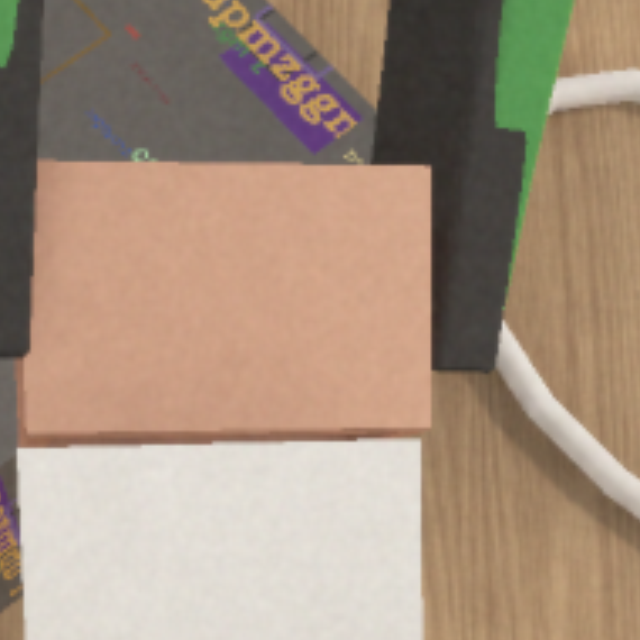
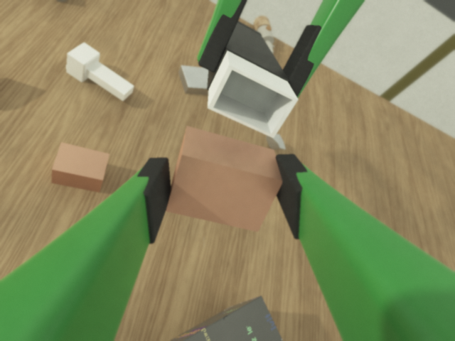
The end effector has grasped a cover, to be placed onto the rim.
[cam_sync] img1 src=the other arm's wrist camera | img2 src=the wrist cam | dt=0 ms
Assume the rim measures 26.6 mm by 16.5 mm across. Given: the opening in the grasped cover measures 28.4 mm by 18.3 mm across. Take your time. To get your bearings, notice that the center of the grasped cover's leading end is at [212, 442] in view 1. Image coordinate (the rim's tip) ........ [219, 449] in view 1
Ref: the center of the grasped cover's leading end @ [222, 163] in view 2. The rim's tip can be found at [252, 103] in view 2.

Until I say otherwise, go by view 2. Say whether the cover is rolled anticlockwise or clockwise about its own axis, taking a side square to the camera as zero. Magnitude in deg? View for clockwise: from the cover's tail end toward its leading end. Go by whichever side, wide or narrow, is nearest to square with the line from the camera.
Clockwise, 19 degrees
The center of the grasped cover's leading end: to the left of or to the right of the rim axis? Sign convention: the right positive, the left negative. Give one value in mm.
-13
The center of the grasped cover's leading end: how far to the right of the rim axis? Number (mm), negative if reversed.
-13
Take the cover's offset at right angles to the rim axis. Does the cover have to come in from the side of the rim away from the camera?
Yes
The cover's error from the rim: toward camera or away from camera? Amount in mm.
Away from camera, 21 mm.
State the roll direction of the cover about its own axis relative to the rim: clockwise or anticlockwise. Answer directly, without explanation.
Anticlockwise
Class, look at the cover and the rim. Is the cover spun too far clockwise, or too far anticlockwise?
anticlockwise
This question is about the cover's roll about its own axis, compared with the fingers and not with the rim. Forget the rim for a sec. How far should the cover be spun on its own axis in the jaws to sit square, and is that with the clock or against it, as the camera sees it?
19 degrees against the clock
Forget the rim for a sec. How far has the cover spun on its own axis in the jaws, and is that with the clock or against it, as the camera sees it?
19 degrees with the clock
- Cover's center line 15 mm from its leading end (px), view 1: [207, 262]
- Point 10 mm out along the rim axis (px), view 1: [215, 304]
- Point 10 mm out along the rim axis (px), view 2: [255, 115]
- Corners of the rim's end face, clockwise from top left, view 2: [229, 64], [298, 99], [273, 138], [207, 108]
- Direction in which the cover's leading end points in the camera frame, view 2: [-0.03, -0.54, 0.84]
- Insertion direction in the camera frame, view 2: [-0.03, -0.54, 0.84]
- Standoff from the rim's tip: 2 mm
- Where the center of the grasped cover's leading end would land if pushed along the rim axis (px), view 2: [222, 160]
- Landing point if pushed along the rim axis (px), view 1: [213, 464]
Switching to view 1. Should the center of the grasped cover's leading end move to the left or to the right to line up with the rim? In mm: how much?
Right, 1 mm
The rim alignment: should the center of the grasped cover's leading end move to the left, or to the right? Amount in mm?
Right, 1 mm
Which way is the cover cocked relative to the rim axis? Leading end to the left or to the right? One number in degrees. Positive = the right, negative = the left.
0
